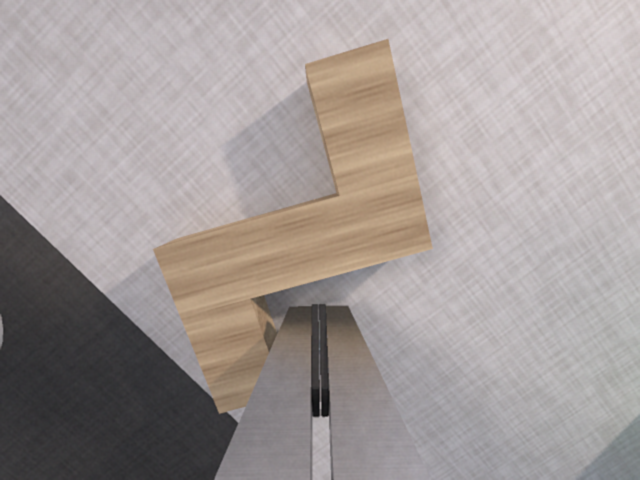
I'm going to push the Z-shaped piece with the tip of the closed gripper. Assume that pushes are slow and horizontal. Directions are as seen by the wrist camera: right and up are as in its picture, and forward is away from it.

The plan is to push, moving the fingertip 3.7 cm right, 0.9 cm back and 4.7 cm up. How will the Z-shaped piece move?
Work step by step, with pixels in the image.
The push goes from (318, 319) to (424, 191).
In the image, it goes mostly up.
The center of mass is at (295, 243).
The push's line passes right of the center of mass.
Pushing up, right of the center of mass, turns it counterclockwise.
Answer: It slides, and turns counterclockwise by about 20° (seen from above).
